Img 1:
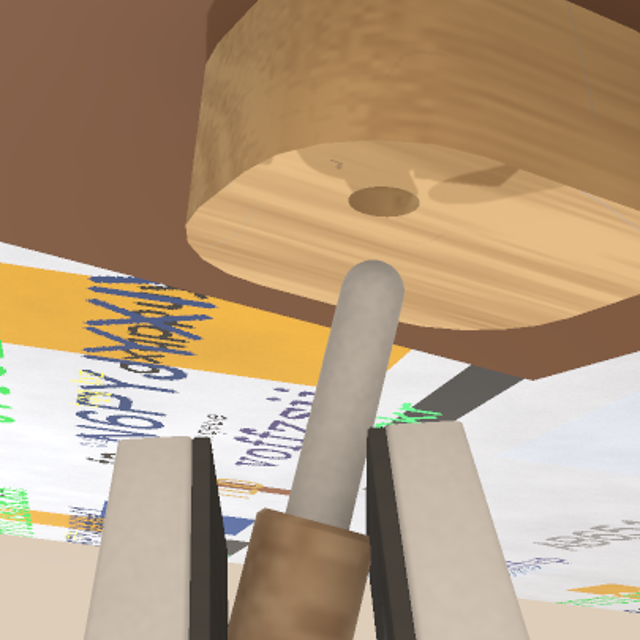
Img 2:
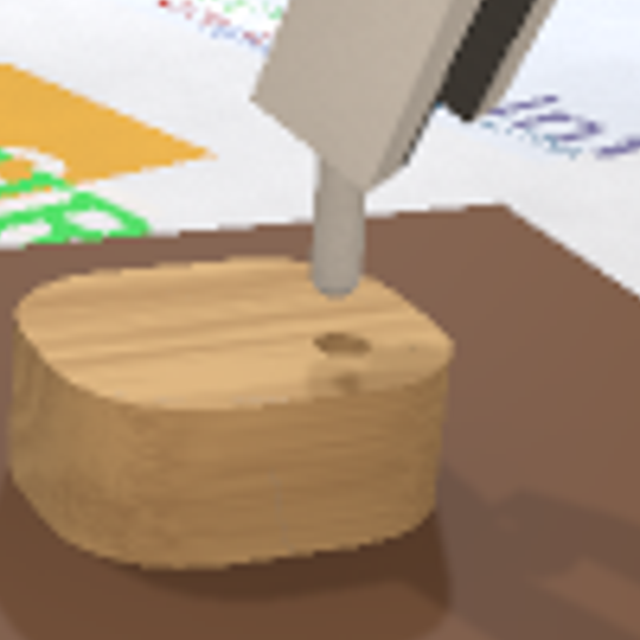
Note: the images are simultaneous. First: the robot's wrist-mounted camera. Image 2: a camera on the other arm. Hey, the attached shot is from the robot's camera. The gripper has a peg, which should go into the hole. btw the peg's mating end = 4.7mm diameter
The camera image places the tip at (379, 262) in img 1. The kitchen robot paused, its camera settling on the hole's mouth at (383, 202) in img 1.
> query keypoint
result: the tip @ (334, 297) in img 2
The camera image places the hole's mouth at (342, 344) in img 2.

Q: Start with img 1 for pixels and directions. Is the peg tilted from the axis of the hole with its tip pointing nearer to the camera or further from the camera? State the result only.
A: nearer

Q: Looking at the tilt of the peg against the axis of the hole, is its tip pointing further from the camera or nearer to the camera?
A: nearer

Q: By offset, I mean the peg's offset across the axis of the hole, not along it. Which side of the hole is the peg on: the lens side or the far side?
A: the far side

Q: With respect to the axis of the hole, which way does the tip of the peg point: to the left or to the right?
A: right

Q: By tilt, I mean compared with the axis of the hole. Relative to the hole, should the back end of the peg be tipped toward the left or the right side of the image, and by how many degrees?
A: Toward the right side, 10 degrees

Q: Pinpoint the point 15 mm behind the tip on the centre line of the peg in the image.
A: (333, 455)

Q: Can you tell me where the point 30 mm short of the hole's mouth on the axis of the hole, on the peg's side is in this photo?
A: (360, 610)

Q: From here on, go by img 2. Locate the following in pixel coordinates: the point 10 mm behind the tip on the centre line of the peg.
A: (340, 189)

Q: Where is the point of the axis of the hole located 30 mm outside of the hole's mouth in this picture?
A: (369, 34)

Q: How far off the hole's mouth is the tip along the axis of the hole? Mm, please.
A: 4 mm

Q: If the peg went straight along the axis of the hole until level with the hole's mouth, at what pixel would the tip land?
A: (330, 340)

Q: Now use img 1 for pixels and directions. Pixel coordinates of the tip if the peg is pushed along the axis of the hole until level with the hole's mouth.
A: (382, 209)

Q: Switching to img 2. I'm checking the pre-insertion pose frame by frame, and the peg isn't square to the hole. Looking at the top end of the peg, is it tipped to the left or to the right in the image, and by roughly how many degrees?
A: To the left, about 2°

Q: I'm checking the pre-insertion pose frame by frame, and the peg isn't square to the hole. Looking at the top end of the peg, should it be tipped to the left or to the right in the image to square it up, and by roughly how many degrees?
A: To the right, about 2°
